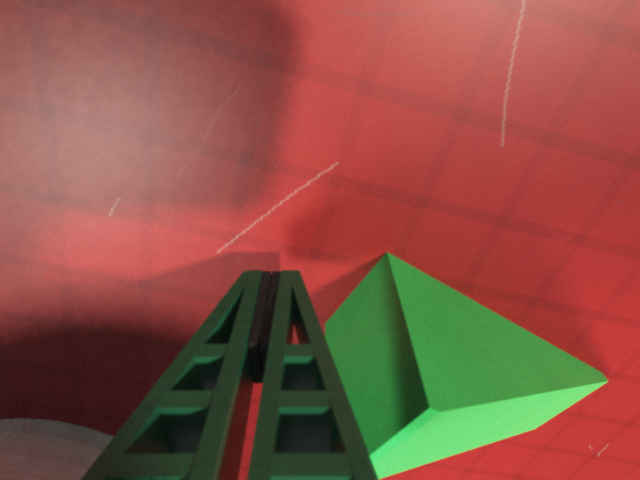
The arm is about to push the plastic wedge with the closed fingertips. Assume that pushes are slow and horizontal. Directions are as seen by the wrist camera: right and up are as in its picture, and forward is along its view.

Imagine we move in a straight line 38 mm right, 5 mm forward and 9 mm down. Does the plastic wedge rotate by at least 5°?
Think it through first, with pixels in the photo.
The push goes from (273, 288) to (441, 323).
In the photo, it goes mostly right.
The center of mass is at (454, 376). Projected to the push's height, it's at (452, 370).
The push's line passes above the center of mass.
Pushing right, above the center of mass, turns it clockwise.
Answer: Yes.
